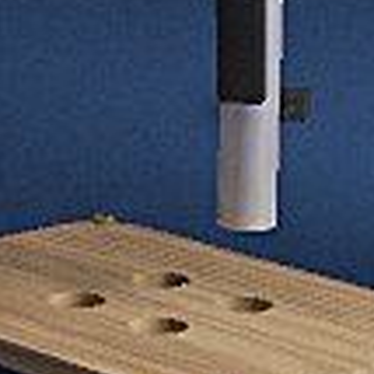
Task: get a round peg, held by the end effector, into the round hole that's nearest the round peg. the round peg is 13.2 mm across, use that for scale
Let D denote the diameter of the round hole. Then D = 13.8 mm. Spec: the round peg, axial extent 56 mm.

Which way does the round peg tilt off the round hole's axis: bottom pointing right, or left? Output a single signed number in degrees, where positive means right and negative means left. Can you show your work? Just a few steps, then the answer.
Bottom at (246, 223)
20 mm back along its center line: (248, 138)
If it were straight, that would be at (249, 138)
The difference has a component of 0.4 px left
At about 4.42 px/mm, that's 0.4 / 4.42 = 0.1 mm
Its rear end leans asin(0.1 / 20) = 0° that way
So: 0
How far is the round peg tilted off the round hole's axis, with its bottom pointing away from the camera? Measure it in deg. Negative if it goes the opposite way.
+1
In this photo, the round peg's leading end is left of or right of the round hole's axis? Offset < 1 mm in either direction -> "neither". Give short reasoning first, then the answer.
Bottom at (246, 223), round hole at (243, 304)
Gap along the axis ≈ 18.8 mm
Pushed straight in, it lands at (243, 302)
Its miss has a component of 0.1 px left
Scale that way ≈ 4.35 px/mm
Offset = 0.1 / 4.35 = 0.0 mm
So: neither
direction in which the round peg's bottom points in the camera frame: [-0.01, 0.96, 0.27]
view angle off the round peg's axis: 75°
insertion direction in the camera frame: [-0.02, 0.97, 0.26]
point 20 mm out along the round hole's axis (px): (246, 220)
